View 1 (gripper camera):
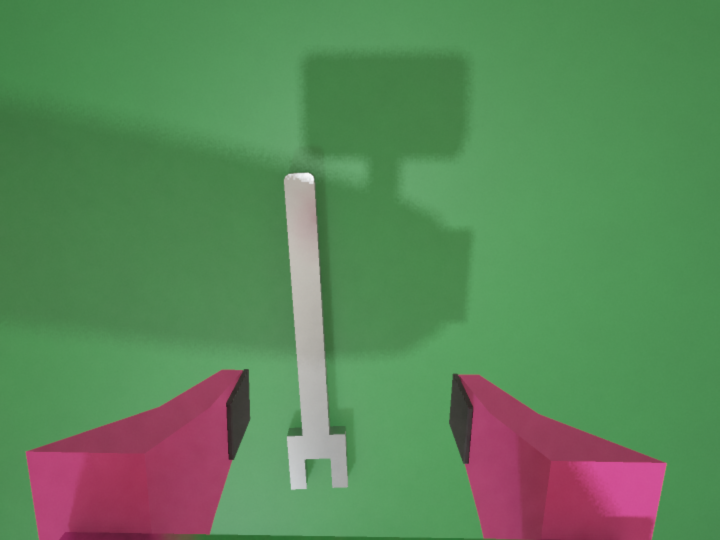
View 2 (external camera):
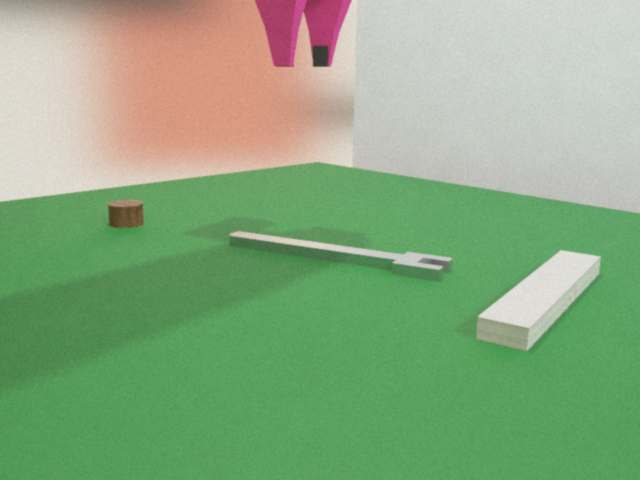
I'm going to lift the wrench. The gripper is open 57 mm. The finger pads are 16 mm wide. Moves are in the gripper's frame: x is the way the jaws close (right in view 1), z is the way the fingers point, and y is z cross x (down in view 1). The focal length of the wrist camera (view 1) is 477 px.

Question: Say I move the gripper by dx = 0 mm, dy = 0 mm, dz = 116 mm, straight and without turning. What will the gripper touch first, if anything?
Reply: Nothing
